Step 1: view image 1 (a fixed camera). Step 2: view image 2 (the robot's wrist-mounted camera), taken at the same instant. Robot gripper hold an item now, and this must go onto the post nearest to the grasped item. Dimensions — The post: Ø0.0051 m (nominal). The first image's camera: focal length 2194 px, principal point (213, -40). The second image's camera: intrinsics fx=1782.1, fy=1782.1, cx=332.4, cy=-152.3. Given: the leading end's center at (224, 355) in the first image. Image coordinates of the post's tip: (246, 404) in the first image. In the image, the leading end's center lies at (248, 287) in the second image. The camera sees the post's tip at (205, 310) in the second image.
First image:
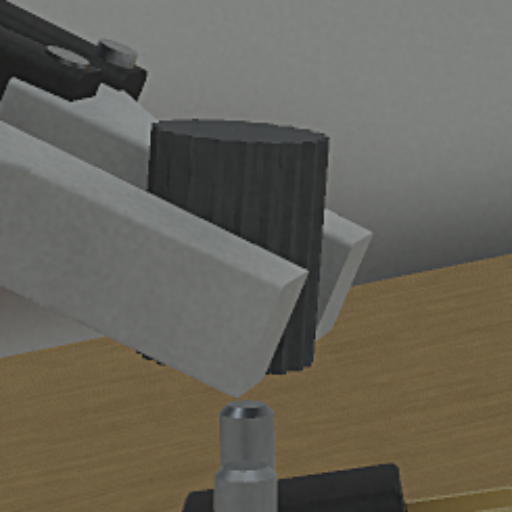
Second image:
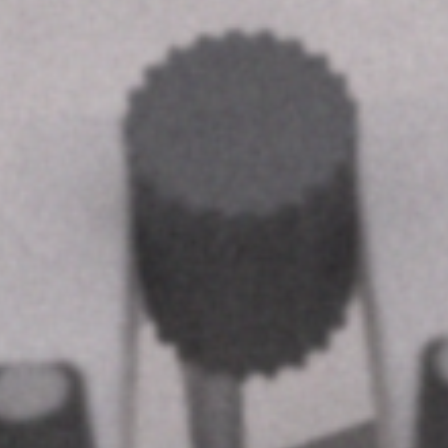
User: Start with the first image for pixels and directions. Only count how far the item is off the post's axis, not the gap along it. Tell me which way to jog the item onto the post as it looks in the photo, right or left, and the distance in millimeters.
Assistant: Right, 1.9 millimeters

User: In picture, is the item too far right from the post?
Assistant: No

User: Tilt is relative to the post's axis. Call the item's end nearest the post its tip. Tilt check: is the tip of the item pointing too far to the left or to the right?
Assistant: left

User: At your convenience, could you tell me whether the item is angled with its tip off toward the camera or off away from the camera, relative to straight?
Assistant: Away

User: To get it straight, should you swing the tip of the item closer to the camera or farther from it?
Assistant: closer

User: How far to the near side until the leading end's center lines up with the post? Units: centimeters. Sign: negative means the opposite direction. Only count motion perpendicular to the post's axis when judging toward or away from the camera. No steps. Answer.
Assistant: -0.30

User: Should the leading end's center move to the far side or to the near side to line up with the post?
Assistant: far side
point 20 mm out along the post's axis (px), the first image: (242, 189)
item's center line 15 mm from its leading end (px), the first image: (235, 192)
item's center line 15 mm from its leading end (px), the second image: (243, 168)
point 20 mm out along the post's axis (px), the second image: (193, 177)
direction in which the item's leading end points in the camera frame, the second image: [0.00, 0.73, 0.69]
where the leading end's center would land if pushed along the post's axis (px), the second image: (250, 319)
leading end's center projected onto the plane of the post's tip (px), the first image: (225, 411)

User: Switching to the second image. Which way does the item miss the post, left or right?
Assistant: right

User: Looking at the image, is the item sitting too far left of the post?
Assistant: No
